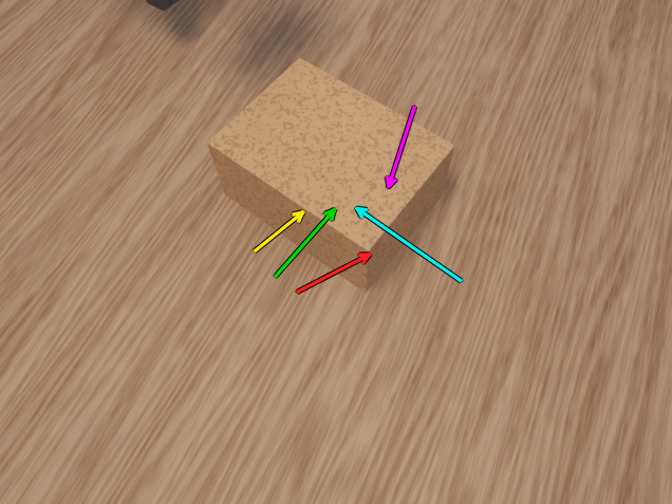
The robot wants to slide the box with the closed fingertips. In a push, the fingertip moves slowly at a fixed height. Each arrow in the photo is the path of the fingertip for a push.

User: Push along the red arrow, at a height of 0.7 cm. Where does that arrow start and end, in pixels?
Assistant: From (297, 291) to (369, 254)

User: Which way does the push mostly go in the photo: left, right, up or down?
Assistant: right

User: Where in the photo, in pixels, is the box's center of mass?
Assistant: (331, 171)

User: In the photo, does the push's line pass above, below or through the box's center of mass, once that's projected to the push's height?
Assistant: Below it

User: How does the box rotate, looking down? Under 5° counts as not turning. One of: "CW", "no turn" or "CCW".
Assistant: CCW
